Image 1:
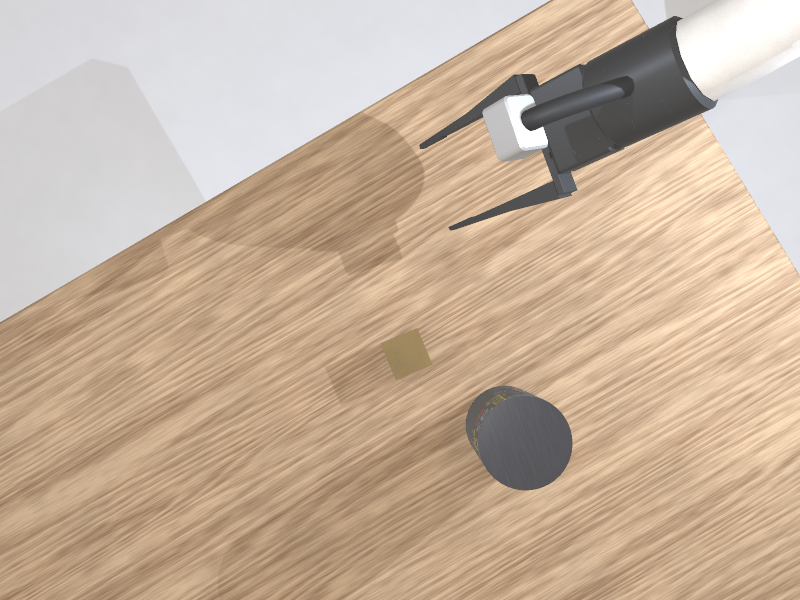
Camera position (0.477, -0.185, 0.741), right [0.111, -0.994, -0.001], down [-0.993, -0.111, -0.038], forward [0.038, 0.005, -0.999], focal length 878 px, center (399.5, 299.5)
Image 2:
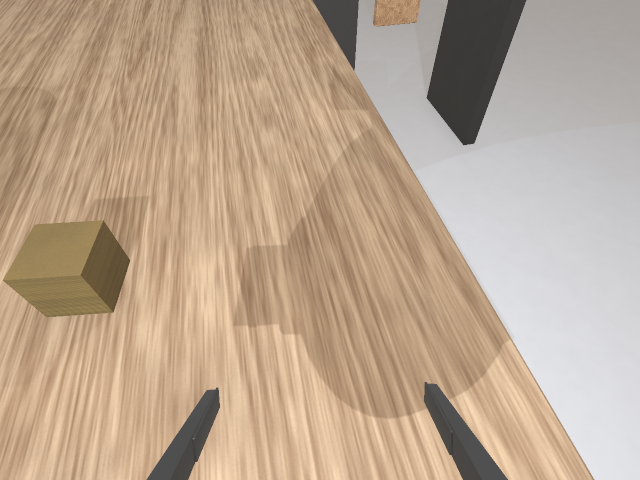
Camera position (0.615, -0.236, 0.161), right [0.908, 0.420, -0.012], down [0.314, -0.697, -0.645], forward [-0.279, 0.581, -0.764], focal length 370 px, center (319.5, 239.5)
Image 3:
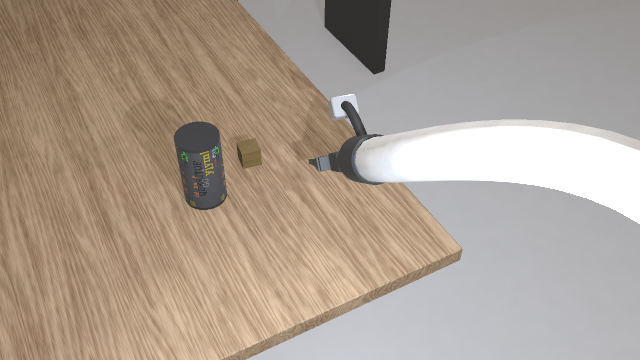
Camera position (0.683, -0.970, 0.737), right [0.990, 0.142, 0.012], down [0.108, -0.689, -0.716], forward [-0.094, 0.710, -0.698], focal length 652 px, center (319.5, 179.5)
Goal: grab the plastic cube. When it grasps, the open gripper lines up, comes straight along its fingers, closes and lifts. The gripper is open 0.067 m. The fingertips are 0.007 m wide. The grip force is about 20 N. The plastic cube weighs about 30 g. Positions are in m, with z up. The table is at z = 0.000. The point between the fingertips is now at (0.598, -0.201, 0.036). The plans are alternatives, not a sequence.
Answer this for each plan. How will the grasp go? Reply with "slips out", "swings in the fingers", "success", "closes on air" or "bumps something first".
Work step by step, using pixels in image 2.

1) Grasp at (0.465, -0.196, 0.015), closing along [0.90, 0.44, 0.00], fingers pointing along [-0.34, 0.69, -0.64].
Open fingertips: (2, 282) and (143, 278)
Their height above the table: 0.015 m
Way in: clear.
The fingers overlap it by 0.017 m from their tips.
Width at the pads: 0.032 m
Once gripped, the pads press on it head-on.
Weight: about 30 g
Center of mass: (74, 269)
The pads can hold that.
Answer: success

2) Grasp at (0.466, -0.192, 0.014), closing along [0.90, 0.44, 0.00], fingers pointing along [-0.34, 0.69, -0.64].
Open fingertips: (12, 277) and (151, 273)
Their height above the table: 0.014 m
Way in: clear.
The fingers overlap it by 0.022 m from their tips.
Width at the pads: 0.032 m
Once gripped, the pads press on it head-on.
Weight: about 30 g
Center of mass: (74, 269)
The pads can hold that.
Answer: success
